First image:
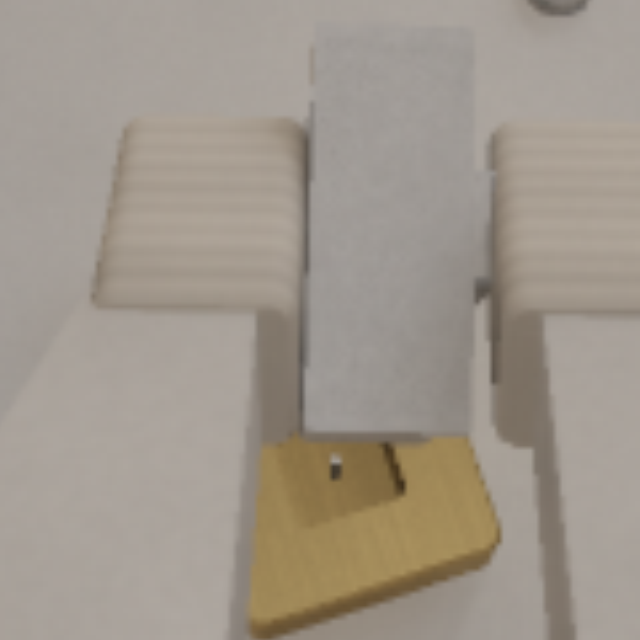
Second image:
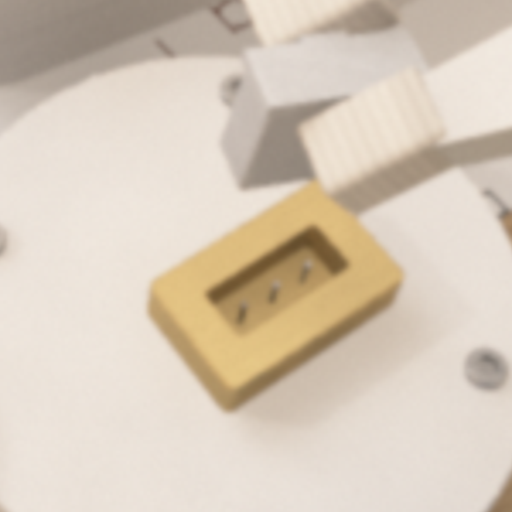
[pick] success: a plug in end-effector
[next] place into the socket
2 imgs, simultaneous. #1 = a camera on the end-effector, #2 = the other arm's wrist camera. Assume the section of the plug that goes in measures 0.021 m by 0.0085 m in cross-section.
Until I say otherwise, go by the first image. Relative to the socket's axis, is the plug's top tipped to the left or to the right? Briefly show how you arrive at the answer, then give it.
Bottom at (368, 277)
10 mm back along its center line: (379, 251)
If it were straight, that would be at (372, 228)
The difference has a component of 7.5 px to the right
At about 16.93 px/mm, that's 7.5 / 16.93 = 0.4 mm
Its top leans asin(0.4 / 10) = 2° that way, so its bottom points to the left
=> Right
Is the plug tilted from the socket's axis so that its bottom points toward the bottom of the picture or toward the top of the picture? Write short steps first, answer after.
Bottom at (368, 277)
10 mm back along its center line: (379, 251)
If it were straight, that would be at (372, 228)
The difference has a component of 22.2 px toward the bottom of the picture
At about 16.15 px/mm, that's 22.2 / 16.15 = 1.4 mm
Its top leans asin(1.4 / 10) = 8° that way, so its bottom points toward the top of the picture
=> Up
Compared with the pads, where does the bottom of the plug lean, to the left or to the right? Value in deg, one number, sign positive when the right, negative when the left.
-4
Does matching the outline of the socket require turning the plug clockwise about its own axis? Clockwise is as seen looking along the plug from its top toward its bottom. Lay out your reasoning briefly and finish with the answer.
Across its bottom, its midline runs from (301, 275) to (434, 279)
Matched to the socket, that would run from (304, 297) to (430, 258)
So it's rolled about 19° clockwise
=> No
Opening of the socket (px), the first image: (312, 383)
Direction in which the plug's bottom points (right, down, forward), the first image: [-0.08, 0.24, 0.97]
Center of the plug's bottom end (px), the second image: (300, 155)
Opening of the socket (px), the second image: (278, 279)
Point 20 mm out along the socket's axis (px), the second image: (298, 212)
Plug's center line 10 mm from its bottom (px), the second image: (320, 110)
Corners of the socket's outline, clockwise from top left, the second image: (202, 293), (314, 222), (352, 265), (239, 339)
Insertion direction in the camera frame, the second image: [-0.01, 0.58, 0.81]
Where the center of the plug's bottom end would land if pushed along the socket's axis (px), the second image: (270, 257)
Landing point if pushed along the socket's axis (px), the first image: (358, 386)
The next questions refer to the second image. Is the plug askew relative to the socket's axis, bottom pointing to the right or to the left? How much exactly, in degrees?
5° left
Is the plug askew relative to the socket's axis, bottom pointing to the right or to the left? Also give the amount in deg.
5° left
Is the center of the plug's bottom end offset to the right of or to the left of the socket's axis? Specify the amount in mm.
1.9 mm left
